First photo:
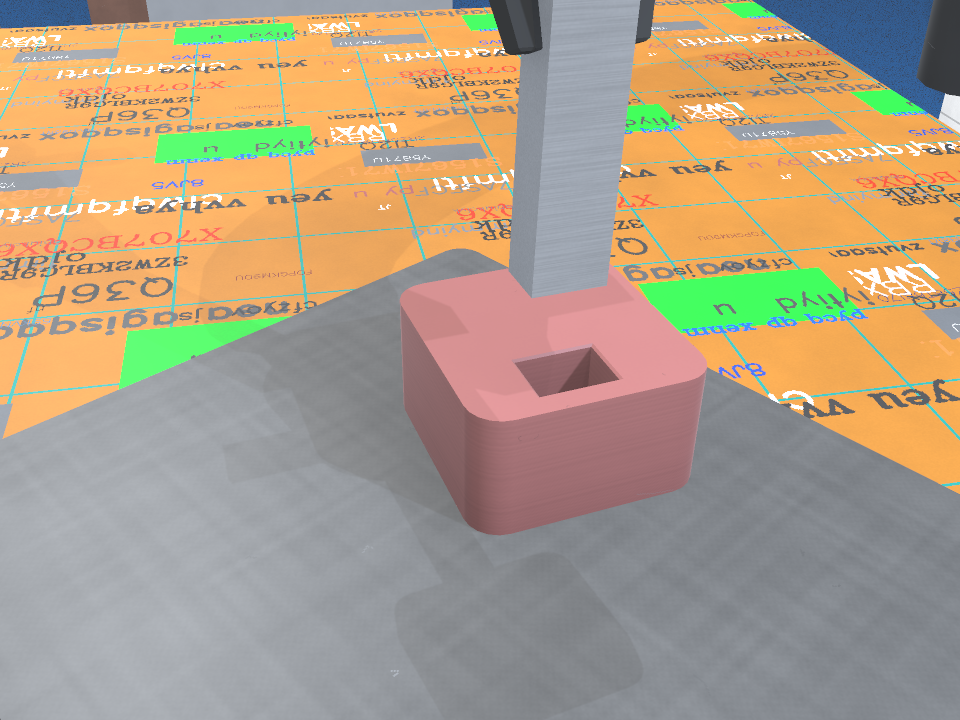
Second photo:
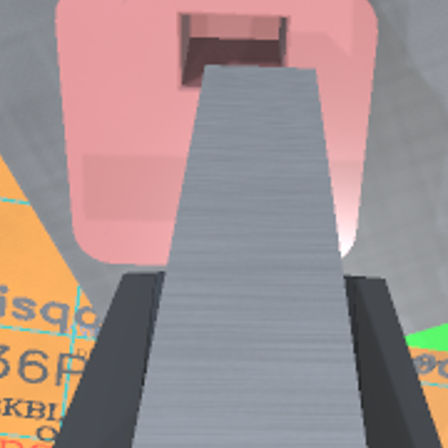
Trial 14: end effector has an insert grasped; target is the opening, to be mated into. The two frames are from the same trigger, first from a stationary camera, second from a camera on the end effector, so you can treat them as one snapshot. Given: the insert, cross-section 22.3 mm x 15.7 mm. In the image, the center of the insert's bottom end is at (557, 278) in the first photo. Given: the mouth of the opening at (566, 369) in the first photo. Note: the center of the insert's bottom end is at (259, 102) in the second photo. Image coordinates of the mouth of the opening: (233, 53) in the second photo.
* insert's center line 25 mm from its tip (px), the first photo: (564, 193)
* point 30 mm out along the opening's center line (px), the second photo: (231, 105)
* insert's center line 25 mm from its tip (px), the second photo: (258, 159)
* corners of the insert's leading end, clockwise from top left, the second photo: (205, 64), (315, 68), (311, 137), (205, 134)
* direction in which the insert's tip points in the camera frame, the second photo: [-0.03, -0.46, 0.89]
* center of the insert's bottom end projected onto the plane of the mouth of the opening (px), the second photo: (257, 45)
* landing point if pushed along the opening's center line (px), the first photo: (551, 377)
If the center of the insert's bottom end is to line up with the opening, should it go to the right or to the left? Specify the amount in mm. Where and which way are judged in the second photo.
left, 5.9 mm
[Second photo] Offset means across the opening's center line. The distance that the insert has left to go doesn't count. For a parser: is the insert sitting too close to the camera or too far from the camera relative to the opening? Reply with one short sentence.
It is too close to the camera.
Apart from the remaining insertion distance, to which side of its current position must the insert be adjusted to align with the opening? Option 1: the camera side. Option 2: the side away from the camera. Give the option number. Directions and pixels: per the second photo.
2
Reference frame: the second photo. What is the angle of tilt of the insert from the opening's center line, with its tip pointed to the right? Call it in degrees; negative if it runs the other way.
+1.5
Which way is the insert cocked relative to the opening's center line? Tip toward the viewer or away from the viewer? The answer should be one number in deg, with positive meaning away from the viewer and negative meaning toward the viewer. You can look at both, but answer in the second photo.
+0.3
